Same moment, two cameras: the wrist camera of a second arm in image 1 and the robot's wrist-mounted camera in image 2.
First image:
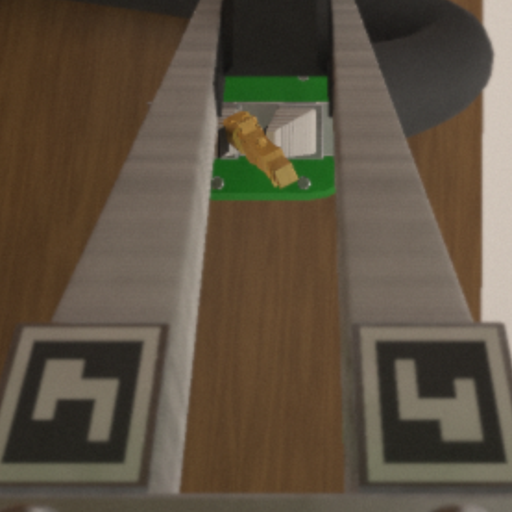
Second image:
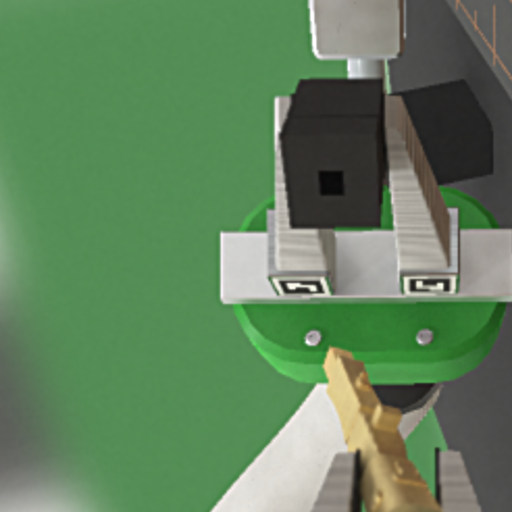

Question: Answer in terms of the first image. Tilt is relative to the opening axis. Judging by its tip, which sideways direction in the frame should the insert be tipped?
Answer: Left
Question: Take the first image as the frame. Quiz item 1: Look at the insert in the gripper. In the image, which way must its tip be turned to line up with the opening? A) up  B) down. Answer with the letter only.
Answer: A
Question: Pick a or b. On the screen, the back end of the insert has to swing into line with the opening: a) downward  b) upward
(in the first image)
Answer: a
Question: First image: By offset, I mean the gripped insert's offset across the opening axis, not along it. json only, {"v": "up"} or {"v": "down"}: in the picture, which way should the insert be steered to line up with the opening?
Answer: {"v": "up"}
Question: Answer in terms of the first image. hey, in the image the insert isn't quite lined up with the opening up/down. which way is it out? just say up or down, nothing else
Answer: down
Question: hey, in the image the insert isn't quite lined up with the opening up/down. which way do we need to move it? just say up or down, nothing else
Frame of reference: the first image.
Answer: up
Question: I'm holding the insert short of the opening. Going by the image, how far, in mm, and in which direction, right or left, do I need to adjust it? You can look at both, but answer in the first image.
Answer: 1 mm, left
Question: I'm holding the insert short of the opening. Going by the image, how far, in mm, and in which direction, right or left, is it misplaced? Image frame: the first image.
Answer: 1 mm, right
